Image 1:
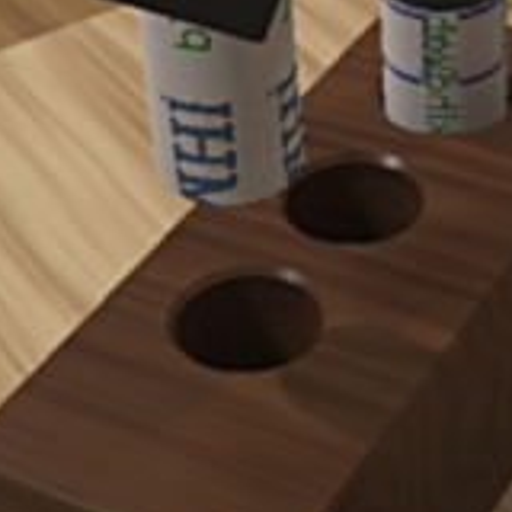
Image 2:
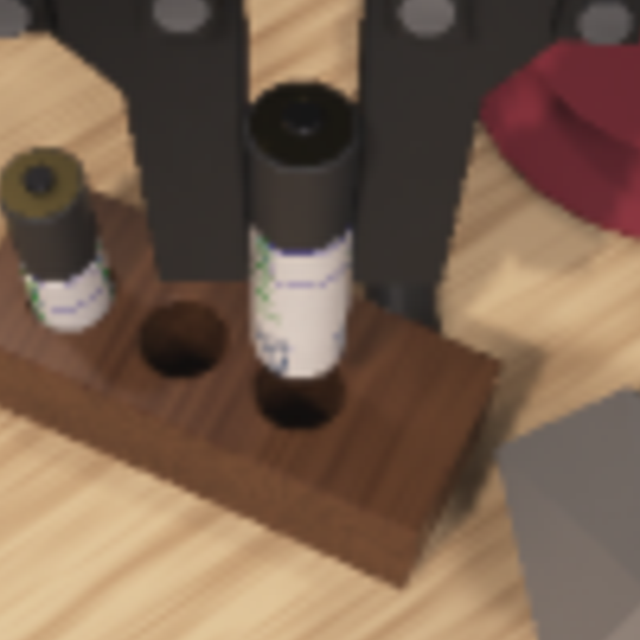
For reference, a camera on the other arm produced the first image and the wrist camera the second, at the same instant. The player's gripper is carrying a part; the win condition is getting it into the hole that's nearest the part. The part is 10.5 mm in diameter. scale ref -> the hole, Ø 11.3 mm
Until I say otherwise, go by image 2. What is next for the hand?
It's lined up and straight, so slide it straight in.
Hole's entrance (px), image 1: (248, 317)
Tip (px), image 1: (230, 164)
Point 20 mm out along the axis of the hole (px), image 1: (227, 97)
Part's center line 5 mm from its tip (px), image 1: (224, 107)
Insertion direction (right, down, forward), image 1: [0.07, 0.82, 0.56]
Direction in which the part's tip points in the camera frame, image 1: [0.07, 0.82, 0.56]
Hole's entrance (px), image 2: (299, 387)
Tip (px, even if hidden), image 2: (299, 339)
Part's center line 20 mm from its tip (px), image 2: (300, 253)
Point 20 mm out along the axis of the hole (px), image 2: (300, 313)
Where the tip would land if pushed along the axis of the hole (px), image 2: (298, 389)
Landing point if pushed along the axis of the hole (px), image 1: (245, 316)
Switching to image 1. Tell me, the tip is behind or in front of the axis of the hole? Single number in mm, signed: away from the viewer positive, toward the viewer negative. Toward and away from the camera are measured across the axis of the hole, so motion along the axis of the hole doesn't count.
+0.2
